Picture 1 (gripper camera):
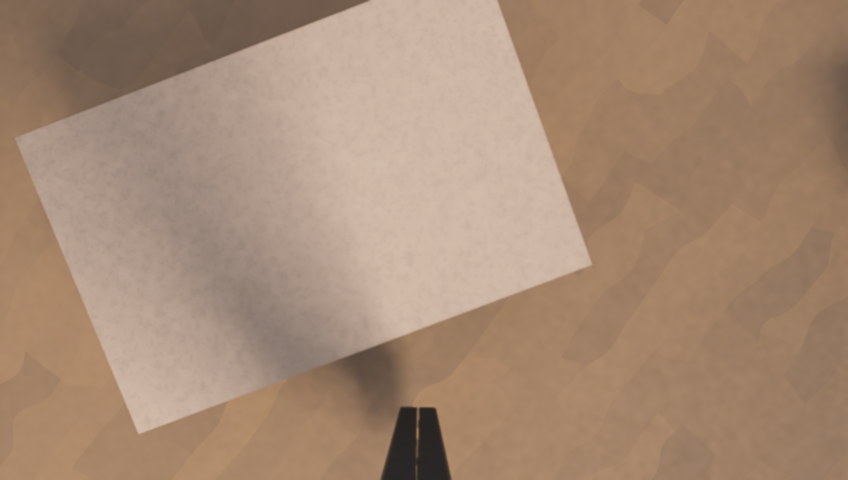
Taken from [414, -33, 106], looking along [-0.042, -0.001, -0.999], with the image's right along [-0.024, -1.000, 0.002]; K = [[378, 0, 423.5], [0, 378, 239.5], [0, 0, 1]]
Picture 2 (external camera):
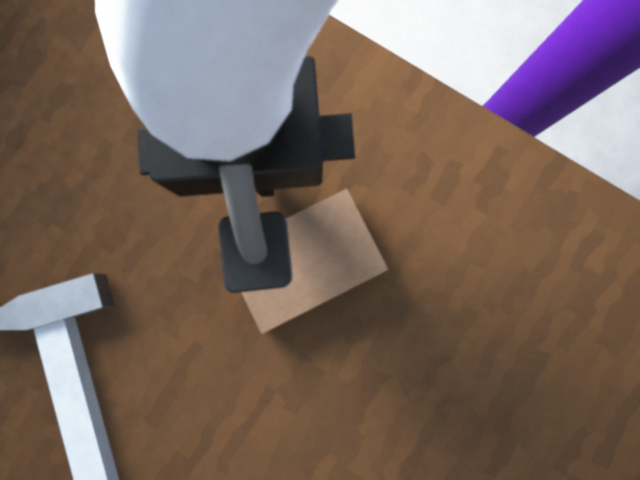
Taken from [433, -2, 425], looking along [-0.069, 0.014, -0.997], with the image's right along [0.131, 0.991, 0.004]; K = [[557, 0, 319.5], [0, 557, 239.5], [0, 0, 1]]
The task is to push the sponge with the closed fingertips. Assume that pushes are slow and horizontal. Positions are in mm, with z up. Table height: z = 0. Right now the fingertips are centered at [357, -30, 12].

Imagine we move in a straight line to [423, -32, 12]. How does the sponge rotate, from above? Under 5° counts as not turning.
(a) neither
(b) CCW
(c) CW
b

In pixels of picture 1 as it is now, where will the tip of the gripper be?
[420, 188]
